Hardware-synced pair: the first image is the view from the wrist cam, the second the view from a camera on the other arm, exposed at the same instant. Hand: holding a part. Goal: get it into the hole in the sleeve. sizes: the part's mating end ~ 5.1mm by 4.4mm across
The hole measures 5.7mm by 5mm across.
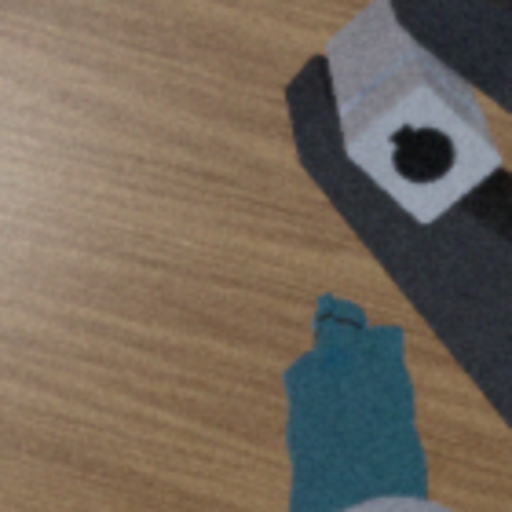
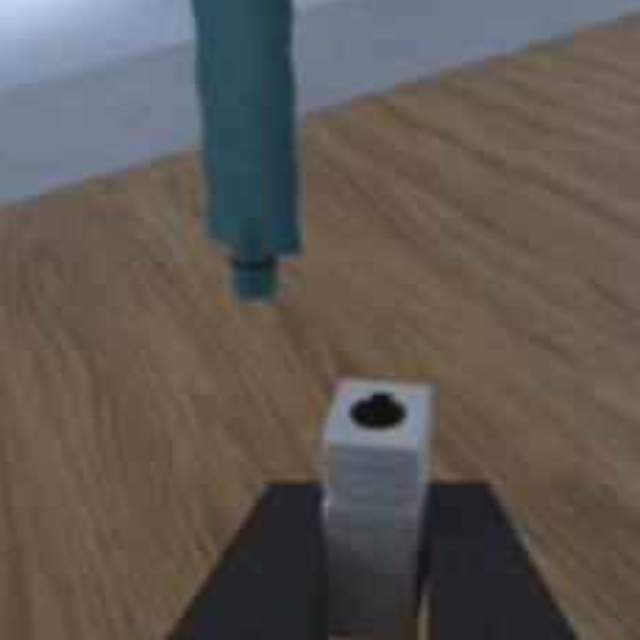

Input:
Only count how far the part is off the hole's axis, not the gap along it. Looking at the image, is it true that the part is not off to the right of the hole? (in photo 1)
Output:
Yes
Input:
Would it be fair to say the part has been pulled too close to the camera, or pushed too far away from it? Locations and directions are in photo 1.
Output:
pushed
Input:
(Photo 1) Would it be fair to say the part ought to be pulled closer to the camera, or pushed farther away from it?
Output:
pulled
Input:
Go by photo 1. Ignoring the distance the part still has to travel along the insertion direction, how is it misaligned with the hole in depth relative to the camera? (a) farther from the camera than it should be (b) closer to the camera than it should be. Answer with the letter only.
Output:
a
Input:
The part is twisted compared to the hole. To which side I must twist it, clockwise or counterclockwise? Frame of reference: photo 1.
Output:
Counterclockwise
